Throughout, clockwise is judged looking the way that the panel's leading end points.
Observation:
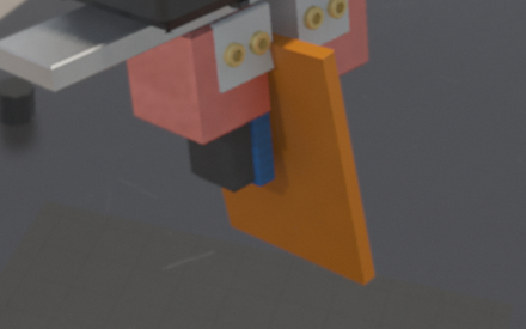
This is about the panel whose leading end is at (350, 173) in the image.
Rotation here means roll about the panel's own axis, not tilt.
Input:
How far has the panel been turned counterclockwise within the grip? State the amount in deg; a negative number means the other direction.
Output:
-8.3
